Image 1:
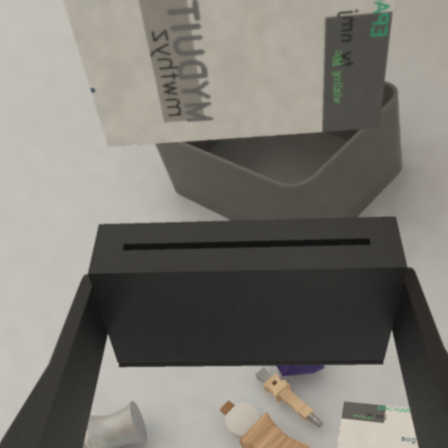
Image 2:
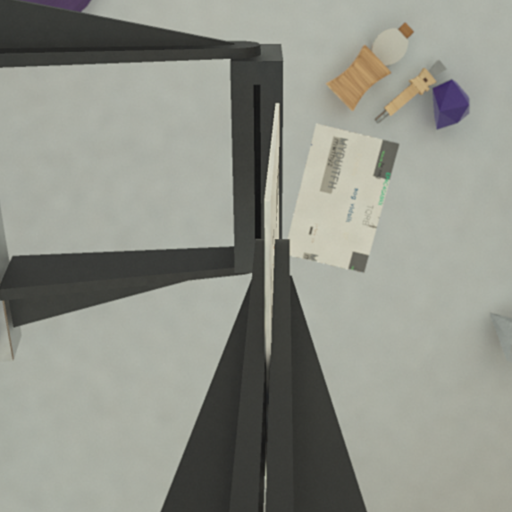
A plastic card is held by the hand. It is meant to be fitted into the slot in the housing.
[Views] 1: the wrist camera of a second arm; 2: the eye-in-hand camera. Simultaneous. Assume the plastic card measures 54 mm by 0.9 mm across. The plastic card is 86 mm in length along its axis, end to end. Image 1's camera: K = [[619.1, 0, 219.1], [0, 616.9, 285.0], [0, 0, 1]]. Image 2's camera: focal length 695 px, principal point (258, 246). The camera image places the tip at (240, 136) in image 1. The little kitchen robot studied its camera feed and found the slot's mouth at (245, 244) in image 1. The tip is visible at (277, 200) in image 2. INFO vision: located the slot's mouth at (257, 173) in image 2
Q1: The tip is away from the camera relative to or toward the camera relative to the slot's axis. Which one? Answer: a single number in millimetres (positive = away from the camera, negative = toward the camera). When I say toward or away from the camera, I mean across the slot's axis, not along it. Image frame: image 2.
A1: -0.1
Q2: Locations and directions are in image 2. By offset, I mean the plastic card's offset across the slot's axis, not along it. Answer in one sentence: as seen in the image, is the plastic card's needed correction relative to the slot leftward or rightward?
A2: Its needed correction is leftward.
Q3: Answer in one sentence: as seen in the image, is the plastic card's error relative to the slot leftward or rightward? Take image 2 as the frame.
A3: Its error is rightward.
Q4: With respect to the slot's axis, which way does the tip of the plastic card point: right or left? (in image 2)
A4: right
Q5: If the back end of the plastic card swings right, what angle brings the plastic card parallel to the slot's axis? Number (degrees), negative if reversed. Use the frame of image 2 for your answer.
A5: +2
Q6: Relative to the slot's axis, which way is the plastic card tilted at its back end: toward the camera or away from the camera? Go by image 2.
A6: toward
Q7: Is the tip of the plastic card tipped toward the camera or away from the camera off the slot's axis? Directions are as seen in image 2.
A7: away
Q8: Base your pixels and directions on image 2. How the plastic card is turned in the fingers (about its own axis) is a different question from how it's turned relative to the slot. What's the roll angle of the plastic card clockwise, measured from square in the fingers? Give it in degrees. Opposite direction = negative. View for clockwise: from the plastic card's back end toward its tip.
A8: 0
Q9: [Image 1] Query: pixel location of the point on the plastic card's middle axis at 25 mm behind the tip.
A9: (229, 16)
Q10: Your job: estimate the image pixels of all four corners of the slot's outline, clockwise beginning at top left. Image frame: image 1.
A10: (124, 243), (368, 238), (369, 244), (123, 250)
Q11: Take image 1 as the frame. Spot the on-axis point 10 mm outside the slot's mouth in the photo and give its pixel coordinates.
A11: (243, 211)
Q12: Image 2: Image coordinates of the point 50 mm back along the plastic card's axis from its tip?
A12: (272, 270)
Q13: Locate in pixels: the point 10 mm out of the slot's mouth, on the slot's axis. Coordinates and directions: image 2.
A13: (257, 184)
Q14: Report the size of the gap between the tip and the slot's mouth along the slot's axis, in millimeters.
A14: 24.7 mm
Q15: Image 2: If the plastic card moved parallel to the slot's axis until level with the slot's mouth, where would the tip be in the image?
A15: (276, 173)
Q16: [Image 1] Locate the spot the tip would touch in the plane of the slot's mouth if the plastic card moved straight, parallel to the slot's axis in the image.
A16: (244, 226)
